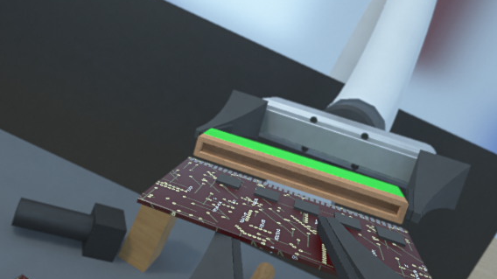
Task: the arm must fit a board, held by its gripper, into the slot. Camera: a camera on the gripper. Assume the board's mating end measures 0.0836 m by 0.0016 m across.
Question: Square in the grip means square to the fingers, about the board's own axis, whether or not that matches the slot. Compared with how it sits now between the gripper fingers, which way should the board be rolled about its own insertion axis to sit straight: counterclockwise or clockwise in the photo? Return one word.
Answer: counterclockwise
